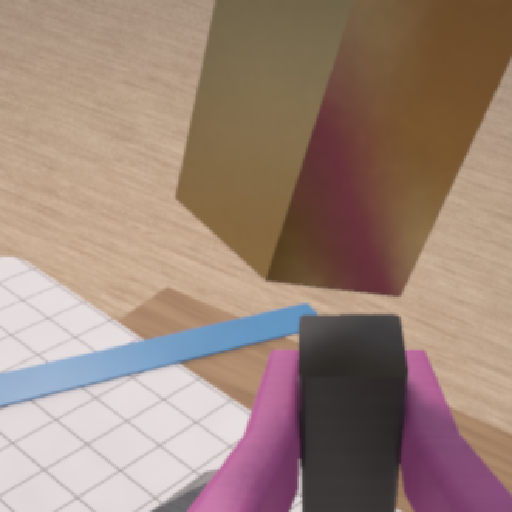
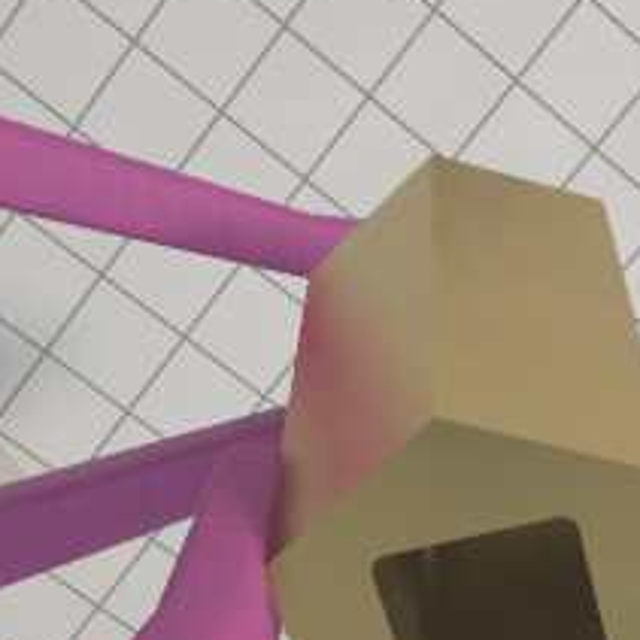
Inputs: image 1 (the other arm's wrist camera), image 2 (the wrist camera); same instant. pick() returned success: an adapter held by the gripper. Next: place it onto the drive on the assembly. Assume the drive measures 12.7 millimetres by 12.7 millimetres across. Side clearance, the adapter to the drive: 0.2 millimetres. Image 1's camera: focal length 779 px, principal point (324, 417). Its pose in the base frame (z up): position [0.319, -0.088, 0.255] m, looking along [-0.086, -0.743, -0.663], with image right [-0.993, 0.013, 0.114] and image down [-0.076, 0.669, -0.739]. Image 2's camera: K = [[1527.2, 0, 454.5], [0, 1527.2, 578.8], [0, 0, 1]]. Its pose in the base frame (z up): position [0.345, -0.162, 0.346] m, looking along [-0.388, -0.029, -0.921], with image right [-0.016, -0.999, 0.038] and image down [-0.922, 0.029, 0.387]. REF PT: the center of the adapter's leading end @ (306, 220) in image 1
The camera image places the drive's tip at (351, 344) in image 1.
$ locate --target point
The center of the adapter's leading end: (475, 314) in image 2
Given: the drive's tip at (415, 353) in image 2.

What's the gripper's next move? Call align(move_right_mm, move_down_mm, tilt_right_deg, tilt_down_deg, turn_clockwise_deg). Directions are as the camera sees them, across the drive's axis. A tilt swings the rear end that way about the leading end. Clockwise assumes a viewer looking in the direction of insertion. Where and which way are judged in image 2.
align(-5.0, 5.3, 1, -18, 14)
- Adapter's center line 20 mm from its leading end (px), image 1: (367, 42)
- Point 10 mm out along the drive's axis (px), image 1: (353, 271)
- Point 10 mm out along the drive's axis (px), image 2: (417, 368)
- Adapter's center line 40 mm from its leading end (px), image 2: (491, 563)
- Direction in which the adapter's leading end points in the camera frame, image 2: [-0.02, -0.56, 0.83]
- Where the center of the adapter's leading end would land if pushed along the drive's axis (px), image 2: (467, 298)
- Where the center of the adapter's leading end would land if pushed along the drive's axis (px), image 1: (308, 320)
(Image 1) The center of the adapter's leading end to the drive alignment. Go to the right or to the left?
Right
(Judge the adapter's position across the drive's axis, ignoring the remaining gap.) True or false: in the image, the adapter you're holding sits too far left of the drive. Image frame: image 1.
True
